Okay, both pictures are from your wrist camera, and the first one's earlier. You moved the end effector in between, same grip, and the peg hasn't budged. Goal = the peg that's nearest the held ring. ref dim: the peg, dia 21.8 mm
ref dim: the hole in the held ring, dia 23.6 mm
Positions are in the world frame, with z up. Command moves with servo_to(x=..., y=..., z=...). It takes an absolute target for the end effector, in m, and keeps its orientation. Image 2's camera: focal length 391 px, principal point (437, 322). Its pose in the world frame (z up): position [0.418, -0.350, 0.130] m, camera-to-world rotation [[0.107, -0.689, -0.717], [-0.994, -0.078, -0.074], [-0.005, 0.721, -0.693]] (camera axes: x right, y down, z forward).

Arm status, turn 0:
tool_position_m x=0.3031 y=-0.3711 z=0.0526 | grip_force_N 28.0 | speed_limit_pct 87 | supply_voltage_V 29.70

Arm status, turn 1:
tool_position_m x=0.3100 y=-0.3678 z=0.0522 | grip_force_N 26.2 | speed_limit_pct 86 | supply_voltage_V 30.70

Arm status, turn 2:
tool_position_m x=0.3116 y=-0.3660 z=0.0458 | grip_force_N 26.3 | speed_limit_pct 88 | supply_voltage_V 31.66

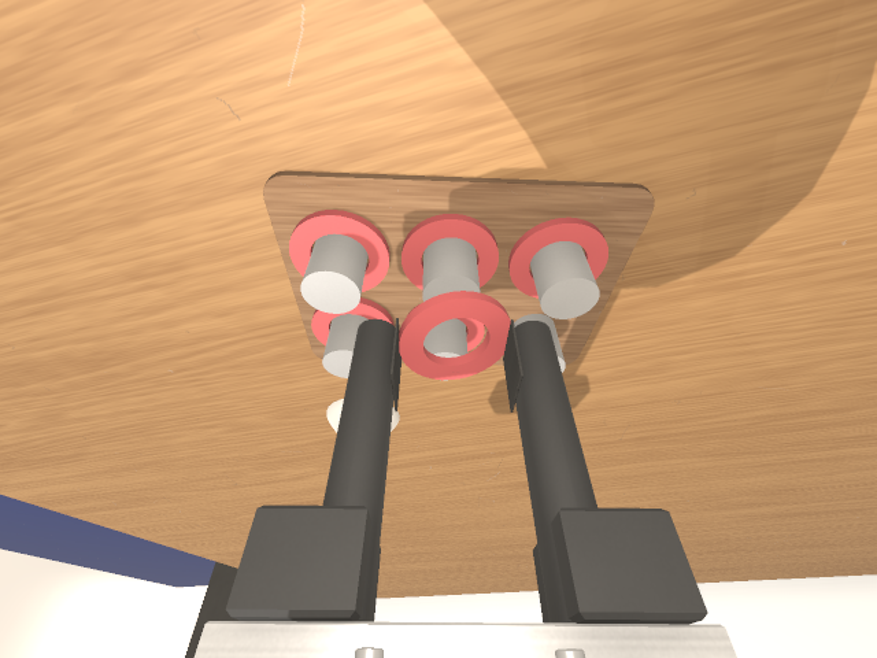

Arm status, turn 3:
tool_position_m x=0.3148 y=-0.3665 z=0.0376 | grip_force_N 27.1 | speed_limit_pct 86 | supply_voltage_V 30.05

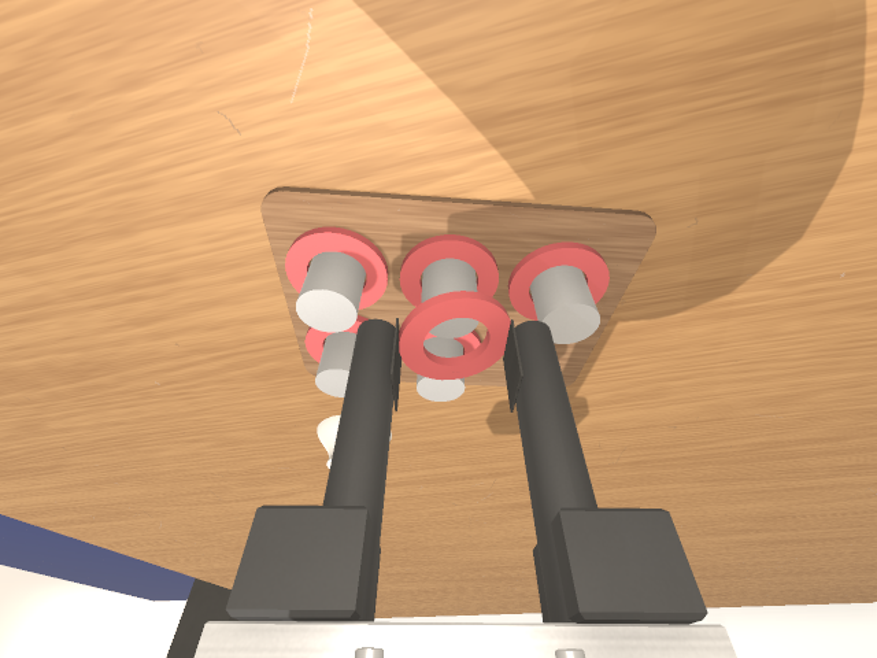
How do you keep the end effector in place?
servo_to(x=0.3148, y=-0.3665, z=0.0376)
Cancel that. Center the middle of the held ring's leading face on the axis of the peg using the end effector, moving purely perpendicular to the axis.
servo_to(x=0.3151, y=-0.3650, z=0.0376)
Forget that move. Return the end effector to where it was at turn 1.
servo_to(x=0.3100, y=-0.3678, z=0.0522)
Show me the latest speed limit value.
86%
